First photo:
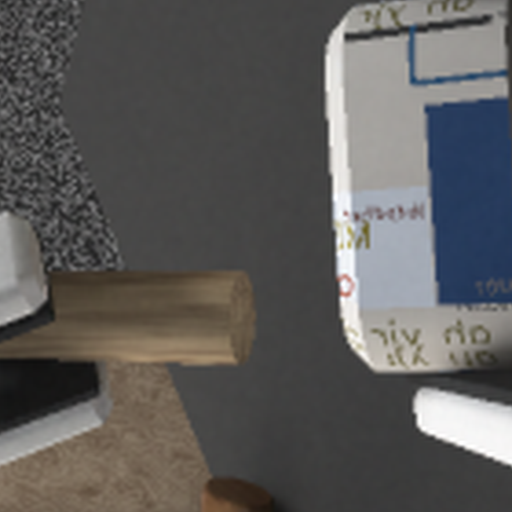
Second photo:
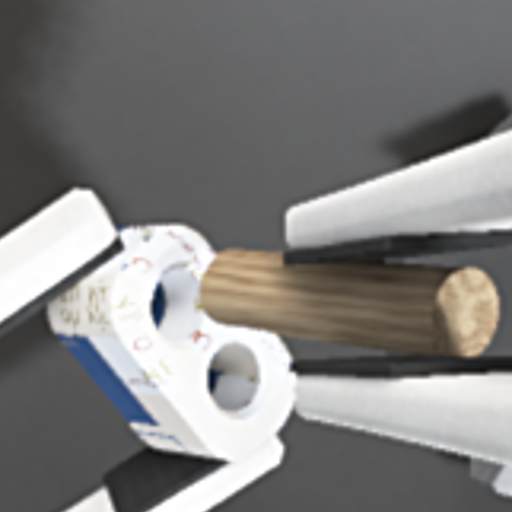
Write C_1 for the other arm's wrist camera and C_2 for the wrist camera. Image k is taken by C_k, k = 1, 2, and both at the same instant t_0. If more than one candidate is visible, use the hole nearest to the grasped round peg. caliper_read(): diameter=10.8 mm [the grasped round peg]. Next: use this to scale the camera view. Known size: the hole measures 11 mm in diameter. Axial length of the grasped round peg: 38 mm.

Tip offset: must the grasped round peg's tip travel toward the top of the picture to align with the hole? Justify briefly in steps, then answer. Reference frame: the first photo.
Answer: Tip at (242,318), hole at (358,272)
Gap along the axis ≈ 13.3 mm
Pushed straight in, it lands at (359,313)
Its miss has a component of 41.2 px toward the bottom of the picture
Scale that way ≈ 9.02 px/mm
Offset = 41.2 / 9.02 = 4.6 mm
So: yes
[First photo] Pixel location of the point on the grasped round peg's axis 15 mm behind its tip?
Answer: (118,316)
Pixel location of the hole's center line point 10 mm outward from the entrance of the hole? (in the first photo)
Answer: (269,276)
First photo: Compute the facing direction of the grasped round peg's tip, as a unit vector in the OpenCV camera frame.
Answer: [0.87, 0.01, -0.50]
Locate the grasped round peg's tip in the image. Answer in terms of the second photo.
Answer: (229,288)
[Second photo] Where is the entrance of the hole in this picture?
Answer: (184,306)
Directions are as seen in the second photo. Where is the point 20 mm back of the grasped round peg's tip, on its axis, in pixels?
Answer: (342,301)
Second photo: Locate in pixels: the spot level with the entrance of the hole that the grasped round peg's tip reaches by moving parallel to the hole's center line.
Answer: (165,287)
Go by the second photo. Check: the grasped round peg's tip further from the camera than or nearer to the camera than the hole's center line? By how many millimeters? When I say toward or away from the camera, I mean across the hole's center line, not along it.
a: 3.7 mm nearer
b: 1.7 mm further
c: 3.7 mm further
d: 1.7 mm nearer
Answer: a
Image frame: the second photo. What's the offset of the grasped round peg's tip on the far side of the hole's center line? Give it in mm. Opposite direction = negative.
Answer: -3.7
